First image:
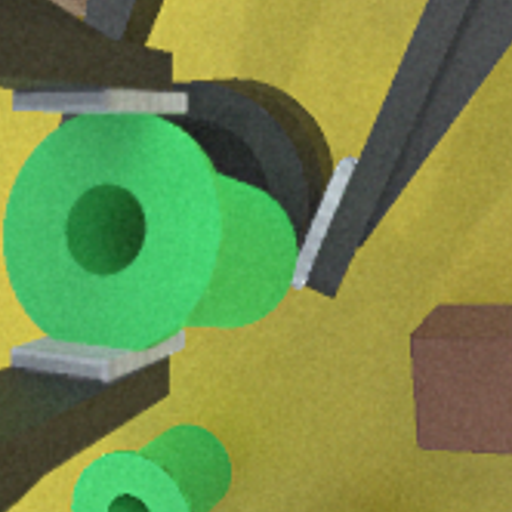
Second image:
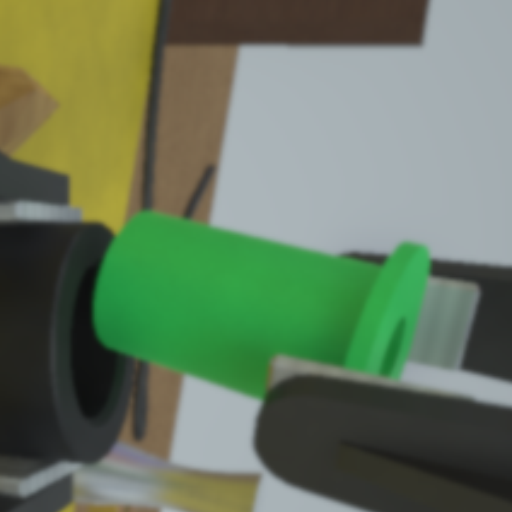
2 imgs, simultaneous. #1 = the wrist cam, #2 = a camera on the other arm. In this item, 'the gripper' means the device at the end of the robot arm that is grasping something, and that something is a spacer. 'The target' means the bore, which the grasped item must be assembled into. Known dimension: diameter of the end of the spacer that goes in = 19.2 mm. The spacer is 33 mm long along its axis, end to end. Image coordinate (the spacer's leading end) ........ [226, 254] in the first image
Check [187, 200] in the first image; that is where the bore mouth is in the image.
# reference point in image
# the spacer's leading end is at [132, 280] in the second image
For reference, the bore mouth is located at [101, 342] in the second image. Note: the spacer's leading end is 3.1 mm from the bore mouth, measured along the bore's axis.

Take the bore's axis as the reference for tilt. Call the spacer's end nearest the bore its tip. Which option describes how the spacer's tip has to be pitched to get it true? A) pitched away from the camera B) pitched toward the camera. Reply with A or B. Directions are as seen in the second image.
B
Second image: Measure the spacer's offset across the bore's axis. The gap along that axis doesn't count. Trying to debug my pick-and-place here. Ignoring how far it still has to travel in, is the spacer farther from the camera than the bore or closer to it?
Farther
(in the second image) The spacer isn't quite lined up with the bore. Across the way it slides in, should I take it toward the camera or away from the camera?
toward
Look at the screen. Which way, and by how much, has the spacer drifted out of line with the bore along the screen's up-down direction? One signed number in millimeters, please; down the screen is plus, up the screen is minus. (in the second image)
-8 mm
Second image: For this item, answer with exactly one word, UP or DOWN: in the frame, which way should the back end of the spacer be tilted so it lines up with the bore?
UP
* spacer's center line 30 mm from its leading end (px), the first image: [119, 232]
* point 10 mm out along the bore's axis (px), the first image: [167, 210]
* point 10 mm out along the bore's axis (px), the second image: [175, 344]
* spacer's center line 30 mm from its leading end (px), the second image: [361, 348]
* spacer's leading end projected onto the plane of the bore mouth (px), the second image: [110, 280]
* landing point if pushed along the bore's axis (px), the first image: [231, 250]
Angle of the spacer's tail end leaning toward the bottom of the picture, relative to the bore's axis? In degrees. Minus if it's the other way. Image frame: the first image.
-14
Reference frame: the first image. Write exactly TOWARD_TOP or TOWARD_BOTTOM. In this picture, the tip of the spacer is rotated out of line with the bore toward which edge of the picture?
TOWARD_BOTTOM
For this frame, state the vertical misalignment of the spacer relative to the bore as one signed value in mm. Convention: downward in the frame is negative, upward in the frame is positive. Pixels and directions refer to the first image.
-7 mm
